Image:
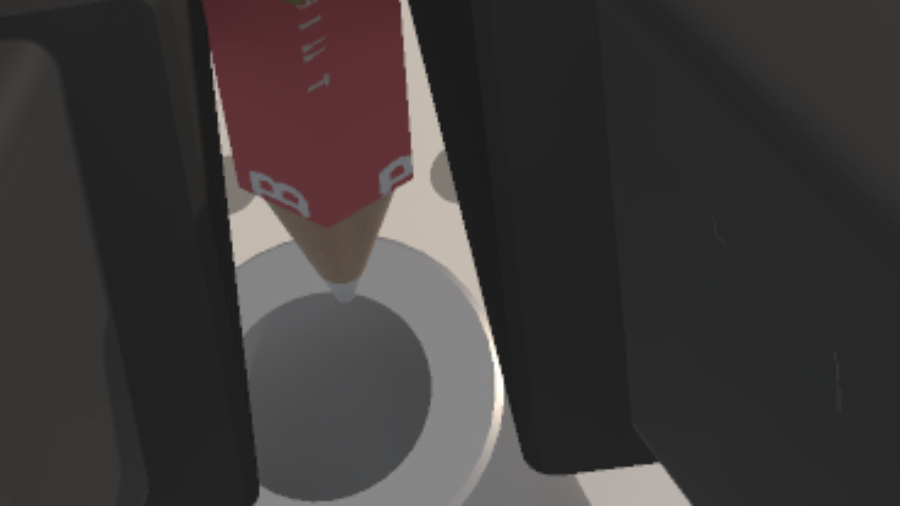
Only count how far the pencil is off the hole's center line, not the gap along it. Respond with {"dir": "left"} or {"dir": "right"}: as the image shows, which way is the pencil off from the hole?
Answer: {"dir": "right"}
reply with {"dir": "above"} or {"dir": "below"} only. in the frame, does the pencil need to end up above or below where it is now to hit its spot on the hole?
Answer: {"dir": "below"}
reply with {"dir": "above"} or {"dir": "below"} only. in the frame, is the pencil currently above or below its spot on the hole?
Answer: {"dir": "above"}
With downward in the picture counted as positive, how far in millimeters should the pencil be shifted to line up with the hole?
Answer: +1 mm
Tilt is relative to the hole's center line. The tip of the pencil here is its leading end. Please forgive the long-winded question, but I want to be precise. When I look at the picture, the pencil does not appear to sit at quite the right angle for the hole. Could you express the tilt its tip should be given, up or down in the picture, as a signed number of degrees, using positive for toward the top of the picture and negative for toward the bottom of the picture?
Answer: -2°
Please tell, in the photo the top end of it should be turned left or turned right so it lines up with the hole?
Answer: left
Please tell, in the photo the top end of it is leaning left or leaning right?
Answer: right
